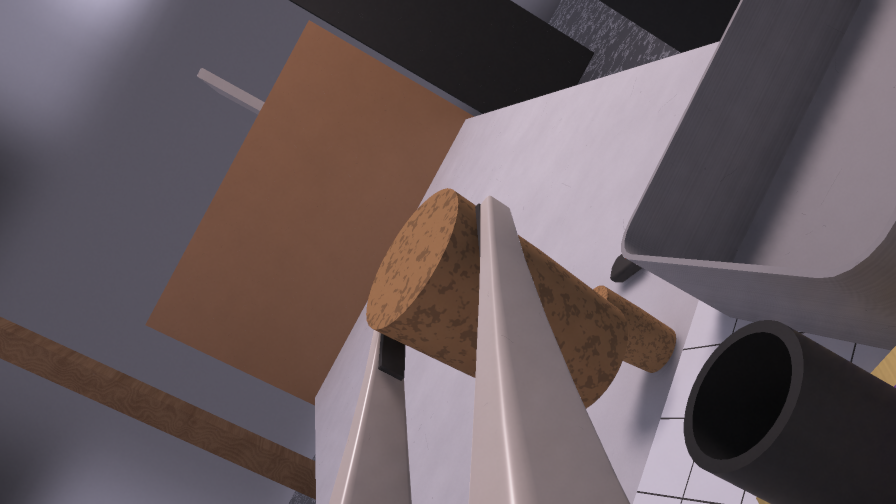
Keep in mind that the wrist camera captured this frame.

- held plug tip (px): (584, 358)
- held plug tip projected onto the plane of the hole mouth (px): (707, 424)
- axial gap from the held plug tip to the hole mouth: 31.3 mm
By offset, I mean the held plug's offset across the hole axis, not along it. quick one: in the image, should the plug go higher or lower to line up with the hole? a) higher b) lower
a
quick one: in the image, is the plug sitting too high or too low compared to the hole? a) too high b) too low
b
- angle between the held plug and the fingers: 90°
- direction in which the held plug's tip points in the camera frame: [0.81, 0.48, 0.35]
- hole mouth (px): (738, 394)
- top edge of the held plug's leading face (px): (614, 306)
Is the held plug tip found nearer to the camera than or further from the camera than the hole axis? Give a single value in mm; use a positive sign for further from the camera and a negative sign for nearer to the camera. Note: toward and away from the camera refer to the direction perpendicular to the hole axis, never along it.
4.7
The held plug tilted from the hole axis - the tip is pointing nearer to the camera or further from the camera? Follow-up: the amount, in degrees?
9° further
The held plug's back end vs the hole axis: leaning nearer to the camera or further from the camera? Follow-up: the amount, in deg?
9° nearer
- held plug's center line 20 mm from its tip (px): (506, 313)
